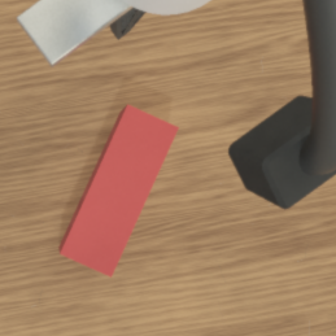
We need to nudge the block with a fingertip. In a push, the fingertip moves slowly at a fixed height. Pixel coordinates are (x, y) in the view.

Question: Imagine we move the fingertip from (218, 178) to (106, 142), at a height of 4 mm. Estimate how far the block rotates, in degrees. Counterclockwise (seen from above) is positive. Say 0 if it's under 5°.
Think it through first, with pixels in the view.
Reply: In the view, it goes mostly left.
The center of mass is at (116, 190).
The push's line passes above the center of mass.
Pushing left, above the center of mass, turns it counterclockwise.
Answer: 40
